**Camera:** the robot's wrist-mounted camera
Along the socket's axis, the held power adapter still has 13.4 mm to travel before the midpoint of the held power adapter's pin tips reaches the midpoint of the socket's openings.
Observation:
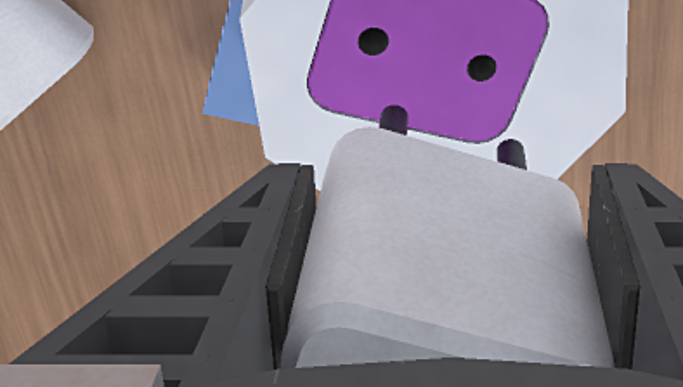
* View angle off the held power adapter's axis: 29.4°
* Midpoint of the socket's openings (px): (428, 55)
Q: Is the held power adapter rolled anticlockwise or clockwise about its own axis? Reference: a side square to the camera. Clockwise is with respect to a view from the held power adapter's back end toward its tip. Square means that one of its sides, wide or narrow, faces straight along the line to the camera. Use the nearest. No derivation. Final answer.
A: Clockwise
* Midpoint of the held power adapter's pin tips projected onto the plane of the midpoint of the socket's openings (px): (442, 91)
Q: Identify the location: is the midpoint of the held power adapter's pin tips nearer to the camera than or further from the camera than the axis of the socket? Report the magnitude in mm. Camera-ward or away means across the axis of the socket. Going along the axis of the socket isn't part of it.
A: Further, 7.3 mm
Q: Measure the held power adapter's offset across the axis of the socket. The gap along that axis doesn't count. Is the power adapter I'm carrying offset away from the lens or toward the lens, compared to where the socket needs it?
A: It's offset away from the lens.
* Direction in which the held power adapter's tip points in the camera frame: [0.00, -0.40, 0.92]
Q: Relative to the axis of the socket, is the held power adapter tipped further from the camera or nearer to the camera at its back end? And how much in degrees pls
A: Nearer, 4.1°
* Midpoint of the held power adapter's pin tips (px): (452, 132)
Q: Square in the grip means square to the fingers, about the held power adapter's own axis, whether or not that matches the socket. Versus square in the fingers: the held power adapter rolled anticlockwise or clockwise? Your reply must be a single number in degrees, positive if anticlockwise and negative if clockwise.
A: -18.3
